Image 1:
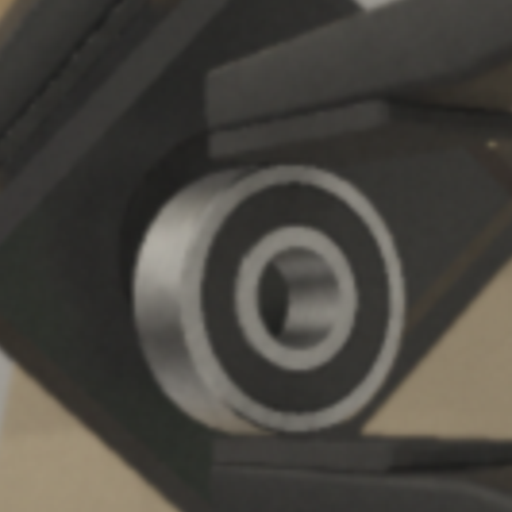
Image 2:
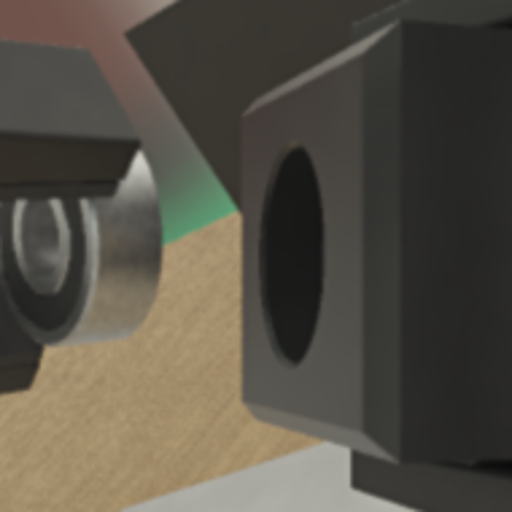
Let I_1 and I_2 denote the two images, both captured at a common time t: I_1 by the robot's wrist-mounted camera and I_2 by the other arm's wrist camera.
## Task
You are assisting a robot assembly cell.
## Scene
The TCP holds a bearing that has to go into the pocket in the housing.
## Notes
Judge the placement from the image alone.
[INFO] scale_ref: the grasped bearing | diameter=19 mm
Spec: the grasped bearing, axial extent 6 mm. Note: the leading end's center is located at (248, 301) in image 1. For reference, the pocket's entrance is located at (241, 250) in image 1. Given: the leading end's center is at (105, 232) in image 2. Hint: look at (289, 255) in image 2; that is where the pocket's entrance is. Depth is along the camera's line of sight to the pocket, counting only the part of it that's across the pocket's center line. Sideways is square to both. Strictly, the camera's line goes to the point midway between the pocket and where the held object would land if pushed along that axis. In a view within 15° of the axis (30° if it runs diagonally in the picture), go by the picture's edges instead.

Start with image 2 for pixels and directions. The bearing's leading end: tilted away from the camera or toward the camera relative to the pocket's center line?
away
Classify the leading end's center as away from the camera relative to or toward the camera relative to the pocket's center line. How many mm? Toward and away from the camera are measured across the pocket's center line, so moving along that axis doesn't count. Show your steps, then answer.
Image 2: leading end at (105, 232), pocket at (289, 255)
Image 1: leading end at (248, 301), pocket at (241, 250)
Let g be the gap along the axis, d the offset away from image 2's camera, and s the offset downward in image 2
s ≈ -1.7 mm
In image 2 it looks 16.1 mm out along the axis: 0.96 g + 0.29 d = 16.1
In image 1 it looks 3.0 mm across the axis (down is positive): 0.94 d + 0.35 s = 3.0
Solving: g = 15.6 mm, d = 3.8 mm
=> away, 3.8 mm
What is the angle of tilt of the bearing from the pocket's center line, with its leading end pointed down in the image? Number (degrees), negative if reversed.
-4
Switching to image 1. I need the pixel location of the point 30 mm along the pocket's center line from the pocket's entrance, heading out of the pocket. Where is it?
(368, 313)
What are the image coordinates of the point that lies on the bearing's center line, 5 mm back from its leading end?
(288, 298)
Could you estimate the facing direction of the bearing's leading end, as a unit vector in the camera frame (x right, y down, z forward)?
[-0.56, 0.01, 0.83]
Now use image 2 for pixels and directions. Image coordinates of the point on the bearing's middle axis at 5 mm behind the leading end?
(53, 235)
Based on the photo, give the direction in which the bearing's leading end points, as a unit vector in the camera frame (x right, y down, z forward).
[0.75, -0.10, 0.66]
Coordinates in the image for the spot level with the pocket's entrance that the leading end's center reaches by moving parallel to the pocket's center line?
(277, 236)
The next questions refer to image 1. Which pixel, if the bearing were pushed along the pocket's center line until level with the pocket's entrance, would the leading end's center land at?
(193, 270)
